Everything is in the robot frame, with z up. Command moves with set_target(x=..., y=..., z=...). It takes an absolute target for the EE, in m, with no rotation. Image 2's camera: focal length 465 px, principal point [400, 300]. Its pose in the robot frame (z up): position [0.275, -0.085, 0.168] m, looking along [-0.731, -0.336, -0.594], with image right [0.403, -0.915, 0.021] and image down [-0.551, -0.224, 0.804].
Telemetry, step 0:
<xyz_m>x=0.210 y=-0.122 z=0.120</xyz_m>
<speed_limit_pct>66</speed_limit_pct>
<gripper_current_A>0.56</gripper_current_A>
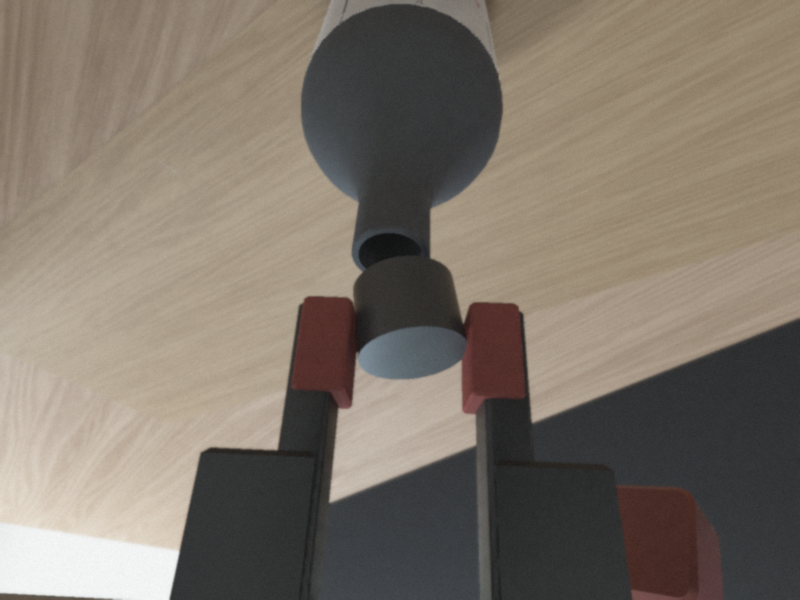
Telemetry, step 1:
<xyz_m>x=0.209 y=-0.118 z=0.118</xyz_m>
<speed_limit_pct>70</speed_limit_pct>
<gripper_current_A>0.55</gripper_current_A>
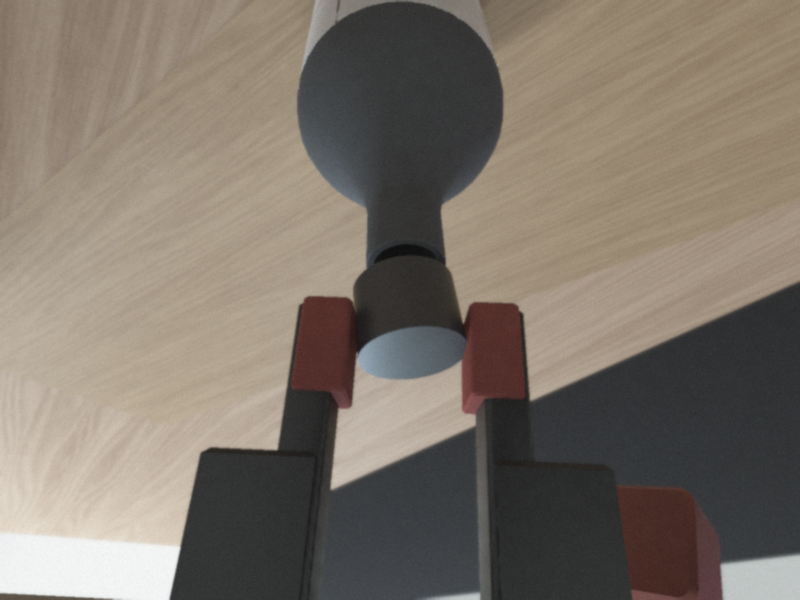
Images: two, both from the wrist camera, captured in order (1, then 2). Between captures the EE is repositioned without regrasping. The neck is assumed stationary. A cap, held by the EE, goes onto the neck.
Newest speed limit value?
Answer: 70%
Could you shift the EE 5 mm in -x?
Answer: set_target(x=0.204, y=-0.118, z=0.118)
